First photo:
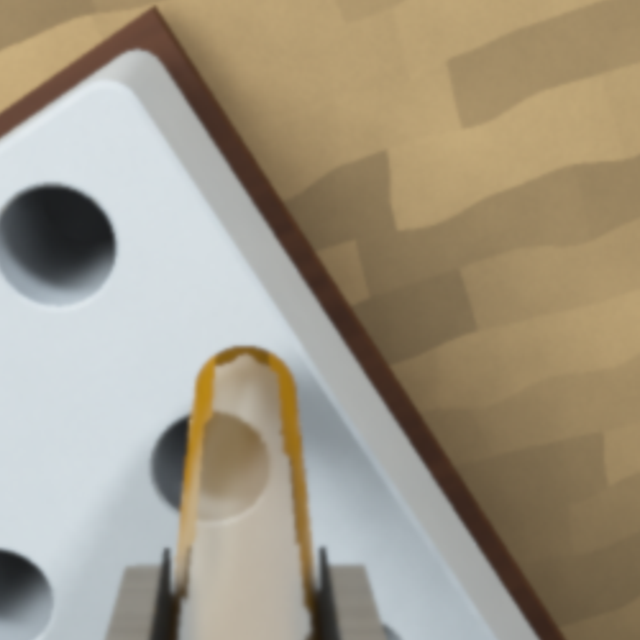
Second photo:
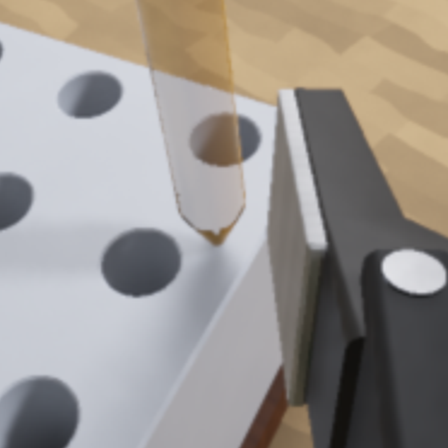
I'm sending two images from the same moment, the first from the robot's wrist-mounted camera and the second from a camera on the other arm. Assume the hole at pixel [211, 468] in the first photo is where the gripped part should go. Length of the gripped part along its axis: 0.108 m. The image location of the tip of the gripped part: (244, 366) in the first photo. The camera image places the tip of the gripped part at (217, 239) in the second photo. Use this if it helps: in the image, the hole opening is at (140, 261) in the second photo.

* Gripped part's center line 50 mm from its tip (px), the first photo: (245, 504)
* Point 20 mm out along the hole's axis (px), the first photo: (208, 519)
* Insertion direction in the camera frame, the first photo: [-0.01, -0.33, 0.94]
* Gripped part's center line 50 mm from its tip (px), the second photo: (189, 64)
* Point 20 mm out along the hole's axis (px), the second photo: (127, 200)
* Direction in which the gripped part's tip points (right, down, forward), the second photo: [0.12, 0.70, 0.71]
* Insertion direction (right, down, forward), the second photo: [0.09, 0.71, 0.70]
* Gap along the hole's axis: 1.8 mm
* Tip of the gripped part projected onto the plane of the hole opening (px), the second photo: (217, 245)
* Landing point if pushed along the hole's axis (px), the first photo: (244, 363)
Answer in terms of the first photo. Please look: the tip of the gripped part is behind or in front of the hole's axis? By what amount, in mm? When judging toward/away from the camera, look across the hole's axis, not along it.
In front, 16.2 mm
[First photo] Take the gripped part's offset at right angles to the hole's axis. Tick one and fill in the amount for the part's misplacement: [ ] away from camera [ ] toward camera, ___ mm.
Toward camera, 16.2 mm
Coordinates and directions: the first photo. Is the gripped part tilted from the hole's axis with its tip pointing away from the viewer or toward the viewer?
Toward
